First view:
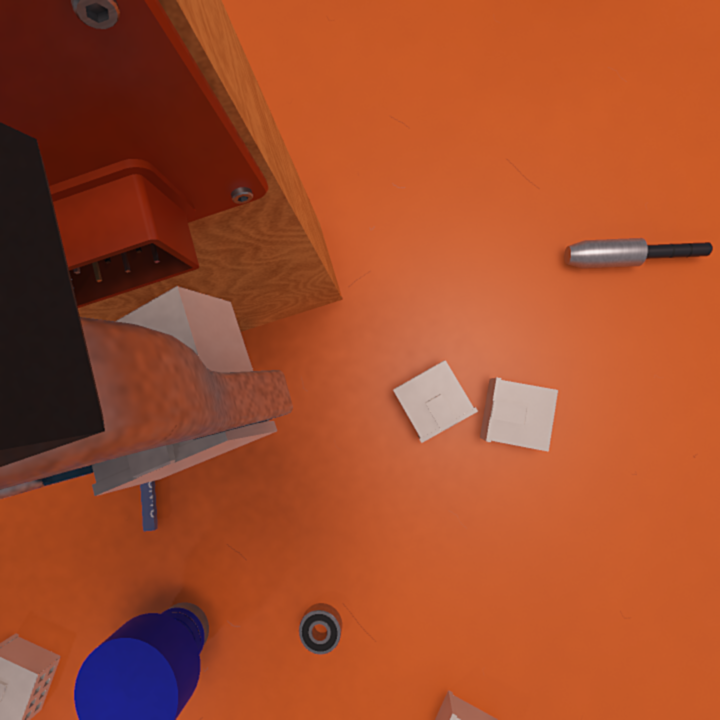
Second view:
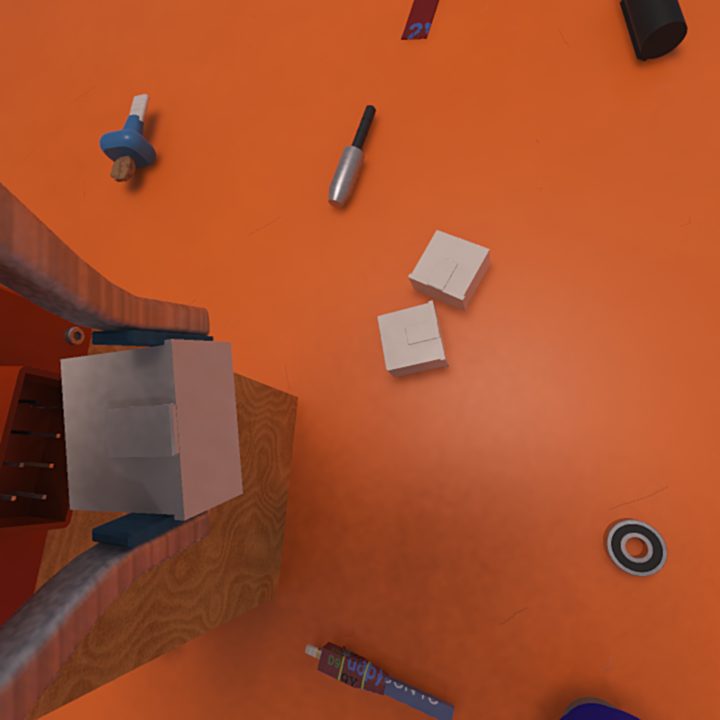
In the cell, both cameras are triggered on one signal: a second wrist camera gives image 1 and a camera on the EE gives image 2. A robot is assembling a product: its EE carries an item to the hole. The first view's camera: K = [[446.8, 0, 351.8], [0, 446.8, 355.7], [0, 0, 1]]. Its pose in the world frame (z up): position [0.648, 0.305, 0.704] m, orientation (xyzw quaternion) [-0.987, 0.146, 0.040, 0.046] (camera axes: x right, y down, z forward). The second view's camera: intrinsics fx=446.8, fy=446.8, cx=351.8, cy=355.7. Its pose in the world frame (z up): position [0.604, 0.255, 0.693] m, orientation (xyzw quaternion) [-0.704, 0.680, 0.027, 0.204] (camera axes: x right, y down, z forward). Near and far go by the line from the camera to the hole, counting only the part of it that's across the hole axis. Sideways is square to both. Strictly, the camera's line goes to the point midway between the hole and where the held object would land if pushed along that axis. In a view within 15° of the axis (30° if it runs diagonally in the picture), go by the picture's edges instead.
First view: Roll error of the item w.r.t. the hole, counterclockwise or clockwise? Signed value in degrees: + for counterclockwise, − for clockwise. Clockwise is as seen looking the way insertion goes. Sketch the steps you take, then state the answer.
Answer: Across its leading end, its midline runs from [98, 352] to [205, 293]
Matched to the hole, that would run from [84, 350] to [215, 297]
So it's rolled about 14° counterclockwise
Answer: 14
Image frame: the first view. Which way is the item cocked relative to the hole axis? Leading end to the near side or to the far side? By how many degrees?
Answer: Far side, 6°
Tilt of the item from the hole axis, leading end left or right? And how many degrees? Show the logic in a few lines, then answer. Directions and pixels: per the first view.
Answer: Leading end at [149, 324]
20 mm back along its center line: [178, 425]
If it were straight, that would be at [175, 428]
The difference has a component of 3.0 px right
At about 6.0 px/mm, that's 3.0 / 6.0 = 0.5 mm
Its back end leans asin(0.5 / 20) = 1° that way, so its leading end points left
Answer: Left, 1°
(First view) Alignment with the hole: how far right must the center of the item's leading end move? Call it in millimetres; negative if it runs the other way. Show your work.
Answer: Leading end at [149, 324], hole at [105, 279]
Gap along the axis ≈ 10.0 mm
Pushed straight in, it lands at [137, 274]
Its miss has a component of 32.2 px right
Scale that way ≈ 5.91 px/mm
Offset = 32.2 / 5.91 = 5.4 mm
Answer: -5.4
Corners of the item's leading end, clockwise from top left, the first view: [63, 349], [176, 285], [230, 300], [128, 354]
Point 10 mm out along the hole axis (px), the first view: [117, 330]
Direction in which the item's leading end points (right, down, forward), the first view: [-0.34, -0.92, 0.19]
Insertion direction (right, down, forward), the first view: [-0.29, -0.95, 0.10]
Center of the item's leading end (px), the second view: [100, 428]
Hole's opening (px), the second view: [46, 450]
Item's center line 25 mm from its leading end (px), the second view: [201, 423]
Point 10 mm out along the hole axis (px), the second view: [84, 453]
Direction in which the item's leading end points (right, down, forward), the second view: [-0.92, 0.10, 0.38]
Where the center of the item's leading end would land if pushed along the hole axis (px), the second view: [62, 426]
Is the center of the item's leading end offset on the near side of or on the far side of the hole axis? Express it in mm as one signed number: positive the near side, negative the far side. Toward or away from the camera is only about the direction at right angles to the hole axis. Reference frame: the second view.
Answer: -2.4
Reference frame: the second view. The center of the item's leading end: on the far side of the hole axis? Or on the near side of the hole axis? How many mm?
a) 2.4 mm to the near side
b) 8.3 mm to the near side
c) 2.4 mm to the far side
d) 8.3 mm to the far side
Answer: c
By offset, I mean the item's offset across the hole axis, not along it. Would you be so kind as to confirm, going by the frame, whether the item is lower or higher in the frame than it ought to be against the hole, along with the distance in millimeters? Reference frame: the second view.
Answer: Higher, 4.9 mm
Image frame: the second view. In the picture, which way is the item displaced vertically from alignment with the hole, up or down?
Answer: Up
